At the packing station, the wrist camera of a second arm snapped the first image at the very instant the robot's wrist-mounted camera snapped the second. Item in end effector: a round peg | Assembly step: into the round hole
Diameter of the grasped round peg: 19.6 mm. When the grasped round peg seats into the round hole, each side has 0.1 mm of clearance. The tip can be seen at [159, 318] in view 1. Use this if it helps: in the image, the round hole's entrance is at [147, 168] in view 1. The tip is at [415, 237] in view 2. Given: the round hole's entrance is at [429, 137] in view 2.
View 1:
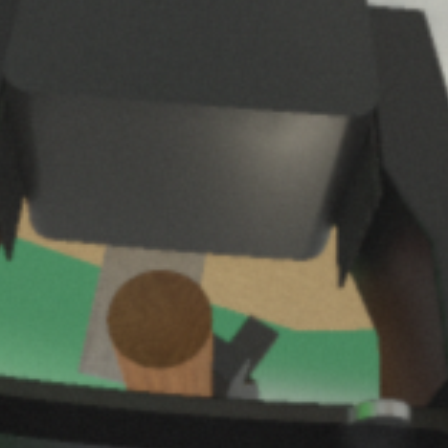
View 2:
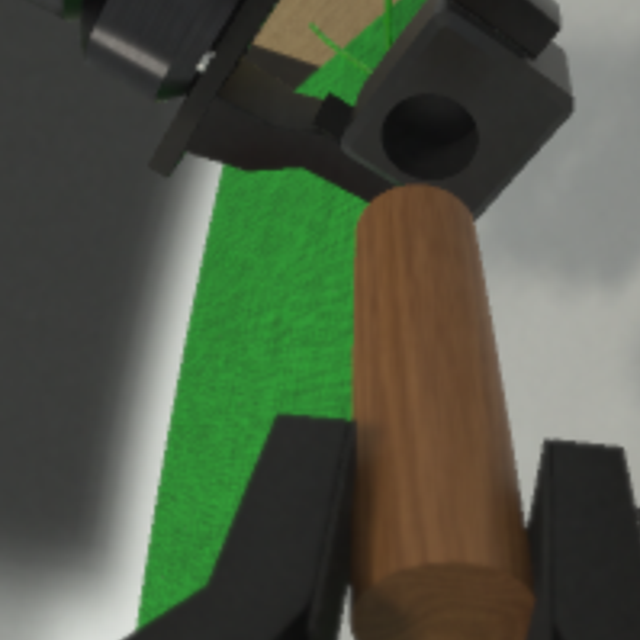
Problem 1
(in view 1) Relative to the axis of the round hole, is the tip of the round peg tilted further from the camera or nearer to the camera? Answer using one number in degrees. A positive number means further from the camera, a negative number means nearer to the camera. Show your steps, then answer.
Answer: Tip at [159, 318]
50 mm back along its center line: [169, 387]
If it were straight, that would be at [153, 408]
The difference has a component of 20.8 px further from the camera
At about 3.91 px/mm, that's 20.8 / 3.91 = 5.3 mm
Its back end leans asin(5.3 / 50) = 6° that way, so its tip points nearer to the camera
=> -6

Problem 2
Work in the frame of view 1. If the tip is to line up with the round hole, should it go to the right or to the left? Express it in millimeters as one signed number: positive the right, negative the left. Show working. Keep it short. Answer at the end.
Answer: Tip at [159, 318], round hole at [147, 168]
Gap along the axis ≈ 46.6 mm
Pushed straight in, it lands at [168, 173]
Its miss has a component of 21.1 px to the right
Scale that way ≈ 7.23 px/mm
Offset = 21.1 / 7.23 = 2.9 mm
=> -2.9

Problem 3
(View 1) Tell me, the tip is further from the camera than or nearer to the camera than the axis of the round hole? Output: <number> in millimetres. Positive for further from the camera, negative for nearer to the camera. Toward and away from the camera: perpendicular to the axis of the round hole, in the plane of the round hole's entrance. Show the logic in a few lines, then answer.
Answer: View 1: tip at [159, 318], round hole at [147, 168]
View 2: tip at [415, 237], round hole at [429, 137]
Let g be the gap along the axis, d the offset away from view 1's camera, and s the offset to the right in view 1
s ≈ 2.9 mm
In view 1 it looks 27.7 mm out along the axis: 0.58 g - 0.81 d + 0.02 s = 27.7
In view 2 it looks 16.4 mm out along the axis: 0.41 g + 0.43 d - 0.8 s = 16.4
Solving: g = 46.5 mm, d = -0.8 mm
=> -0.8

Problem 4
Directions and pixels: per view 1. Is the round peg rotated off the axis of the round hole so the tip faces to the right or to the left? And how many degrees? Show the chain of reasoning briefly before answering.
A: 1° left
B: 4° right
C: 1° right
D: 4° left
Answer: Tip at [159, 318]
50 mm back along its center line: [169, 387]
If it were straight, that would be at [153, 408]
The difference has a component of 14.5 px to the right
At about 4.25 px/mm, that's 14.5 / 4.25 = 3.4 mm
Its back end leans asin(3.4 / 50) = 4° that way, so its tip points to the left
=> D
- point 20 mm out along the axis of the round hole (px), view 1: [146, 241]
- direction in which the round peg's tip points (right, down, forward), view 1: [-0.07, -0.56, -0.82]
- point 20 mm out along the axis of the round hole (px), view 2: [421, 180]
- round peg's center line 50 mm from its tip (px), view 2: [432, 447]
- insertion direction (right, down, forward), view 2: [0.11, -0.74, 0.66]
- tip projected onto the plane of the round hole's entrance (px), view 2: [435, 125]
